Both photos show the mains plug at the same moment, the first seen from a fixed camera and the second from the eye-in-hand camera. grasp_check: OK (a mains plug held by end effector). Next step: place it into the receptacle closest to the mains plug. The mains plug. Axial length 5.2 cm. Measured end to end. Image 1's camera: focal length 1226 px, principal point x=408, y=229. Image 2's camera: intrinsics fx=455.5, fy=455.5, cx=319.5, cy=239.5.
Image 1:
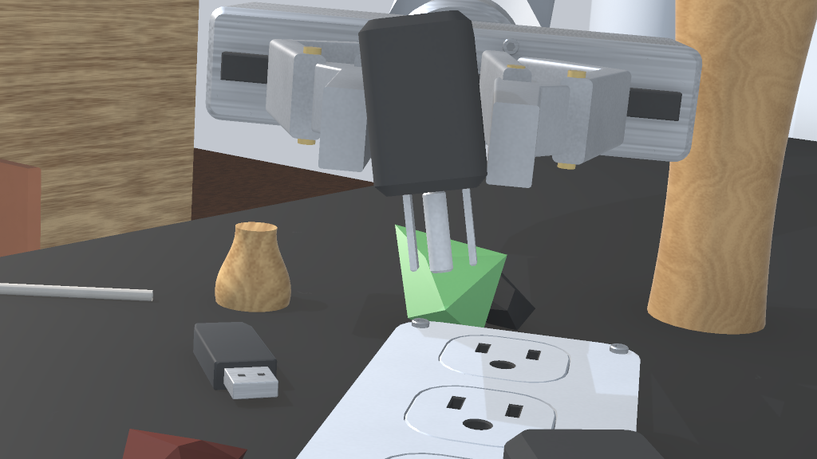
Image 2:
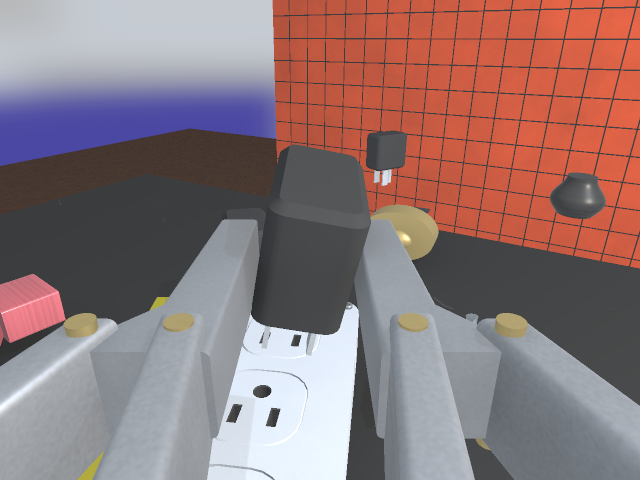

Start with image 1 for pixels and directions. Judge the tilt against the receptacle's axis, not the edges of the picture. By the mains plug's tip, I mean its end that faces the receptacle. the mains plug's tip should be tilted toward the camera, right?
no

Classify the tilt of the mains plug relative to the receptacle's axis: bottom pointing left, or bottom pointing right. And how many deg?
11 degrees right

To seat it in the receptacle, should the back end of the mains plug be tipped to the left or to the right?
right

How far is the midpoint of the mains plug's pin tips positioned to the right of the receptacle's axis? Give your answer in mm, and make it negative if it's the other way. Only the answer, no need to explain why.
-10.8

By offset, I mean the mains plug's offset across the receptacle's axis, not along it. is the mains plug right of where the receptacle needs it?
no

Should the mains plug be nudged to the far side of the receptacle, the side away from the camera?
No

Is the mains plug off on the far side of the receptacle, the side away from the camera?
Yes

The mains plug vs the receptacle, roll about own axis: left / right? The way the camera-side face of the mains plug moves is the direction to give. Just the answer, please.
right

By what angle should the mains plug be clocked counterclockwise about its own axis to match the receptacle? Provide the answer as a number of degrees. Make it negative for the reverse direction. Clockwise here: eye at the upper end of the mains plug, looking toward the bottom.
-7
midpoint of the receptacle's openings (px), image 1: x=481, y=414
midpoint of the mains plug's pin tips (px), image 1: x=443, y=269
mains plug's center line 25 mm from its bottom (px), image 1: x=431, y=151
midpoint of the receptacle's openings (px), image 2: x=257, y=403
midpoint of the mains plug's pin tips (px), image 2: x=288, y=332
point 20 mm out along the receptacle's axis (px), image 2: x=255, y=353
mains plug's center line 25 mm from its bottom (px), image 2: x=303, y=264
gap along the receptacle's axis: 30.2 mm
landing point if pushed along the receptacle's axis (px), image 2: x=290, y=410
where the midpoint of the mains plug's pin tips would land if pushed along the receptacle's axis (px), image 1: x=432, y=404
